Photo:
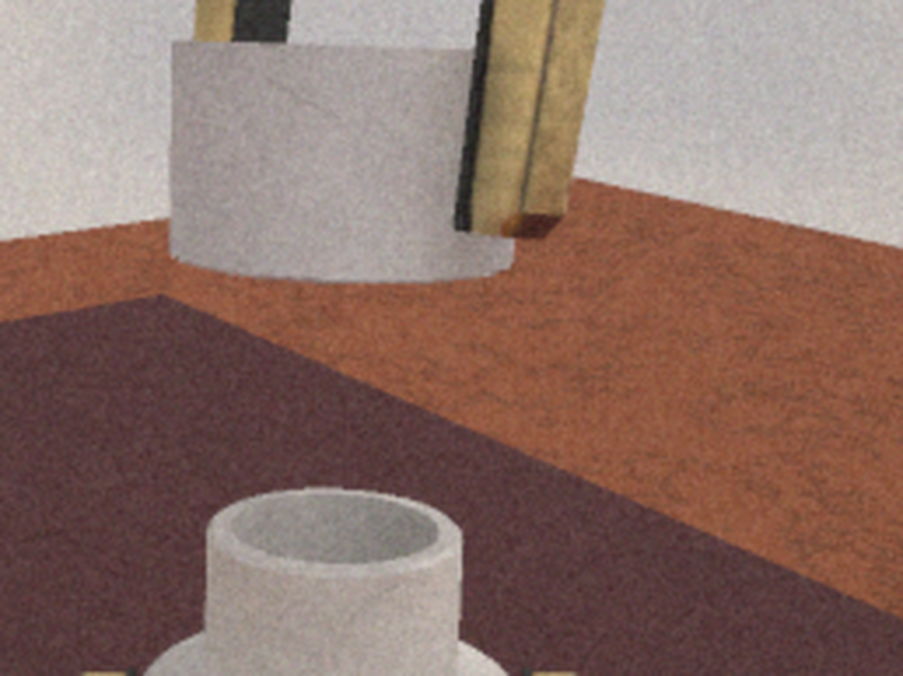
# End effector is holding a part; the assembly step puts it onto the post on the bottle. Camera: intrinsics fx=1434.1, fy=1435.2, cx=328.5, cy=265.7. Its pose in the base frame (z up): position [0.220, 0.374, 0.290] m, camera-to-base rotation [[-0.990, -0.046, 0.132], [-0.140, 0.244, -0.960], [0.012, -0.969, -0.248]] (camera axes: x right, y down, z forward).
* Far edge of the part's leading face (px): [341, 234]
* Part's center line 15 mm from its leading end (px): [347, 56]
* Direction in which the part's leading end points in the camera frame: [-0.03, 0.99, 0.15]
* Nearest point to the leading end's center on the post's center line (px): [344, 248]
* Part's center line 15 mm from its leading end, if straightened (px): [347, 56]
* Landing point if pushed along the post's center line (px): [331, 546]
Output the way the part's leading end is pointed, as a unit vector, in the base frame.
[0.00, 0.10, -0.99]
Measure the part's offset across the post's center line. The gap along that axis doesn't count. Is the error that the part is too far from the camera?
No
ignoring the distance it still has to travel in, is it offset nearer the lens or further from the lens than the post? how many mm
nearer the lens, 4.7 mm
